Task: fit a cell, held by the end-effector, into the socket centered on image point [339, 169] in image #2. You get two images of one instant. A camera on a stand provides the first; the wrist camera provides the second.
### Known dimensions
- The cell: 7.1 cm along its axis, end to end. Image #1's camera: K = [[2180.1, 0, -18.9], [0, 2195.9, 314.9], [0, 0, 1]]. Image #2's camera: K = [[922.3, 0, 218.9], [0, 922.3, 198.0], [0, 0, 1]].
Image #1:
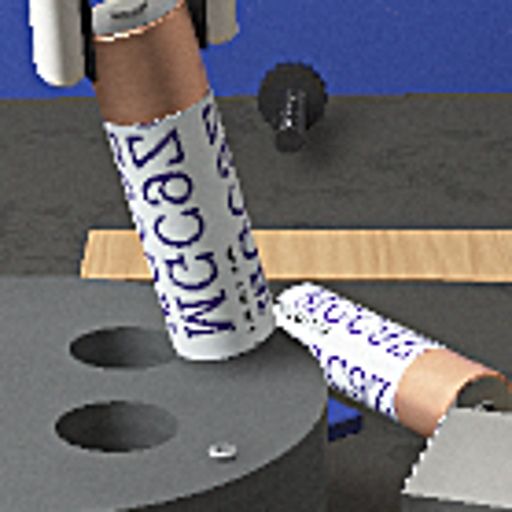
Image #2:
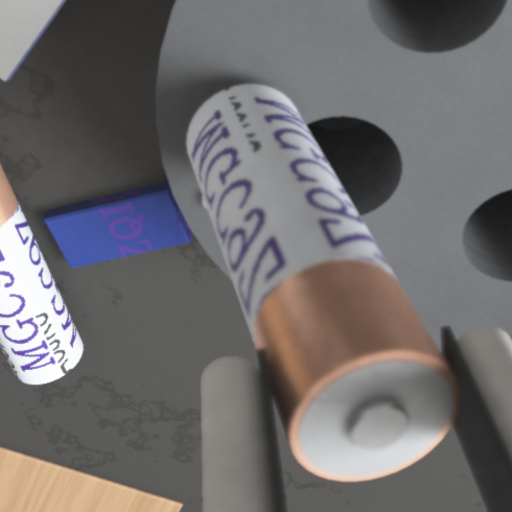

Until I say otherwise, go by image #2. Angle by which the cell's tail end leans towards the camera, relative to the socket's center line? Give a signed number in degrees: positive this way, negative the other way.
3

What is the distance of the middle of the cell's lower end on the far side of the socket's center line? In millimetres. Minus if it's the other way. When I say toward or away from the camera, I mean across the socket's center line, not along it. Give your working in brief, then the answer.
Image #2: tip at [243, 136], socket at [339, 169]
Image #1: tip at [225, 332], socket at [126, 347]
Let g be the gap along the axis, d the offset away from image #2's camera, and s the offset to the right in image #2
s ≈ -17.7 mm
In image #2 it looks -6.5 mm out along the axis: 0.55 g + 0.83 d + 0.08 s = -6.5
In image #1 it looks 2.7 mm out along the axis: 0.93 g + 0.36 d - 0.11 s = 2.7
Solving: g = 4.3 mm, d = -9.0 mm
=> -9.0

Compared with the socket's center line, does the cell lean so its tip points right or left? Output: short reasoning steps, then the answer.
Tip at [243, 136]
50 mm back along its center line: [325, 313]
If it were straight, that would be at [218, 329]
The difference has a component of 106.4 px right
At about 7.42 px/mm, that's 106.4 / 7.42 = 14.3 mm
Its tail end leans asin(14.3 / 50) = 17° that way, so its tip points left
=> Left
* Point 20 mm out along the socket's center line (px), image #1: [125, 253]
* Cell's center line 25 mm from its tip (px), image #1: [192, 223]
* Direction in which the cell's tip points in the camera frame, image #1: [0.30, 0.84, 0.44]
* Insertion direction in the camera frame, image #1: [0.04, 0.93, 0.36]
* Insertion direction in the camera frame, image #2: [0.09, -0.58, 0.81]
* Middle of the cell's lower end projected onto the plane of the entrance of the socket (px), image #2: [245, 124]
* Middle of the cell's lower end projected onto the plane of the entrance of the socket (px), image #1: [225, 352]
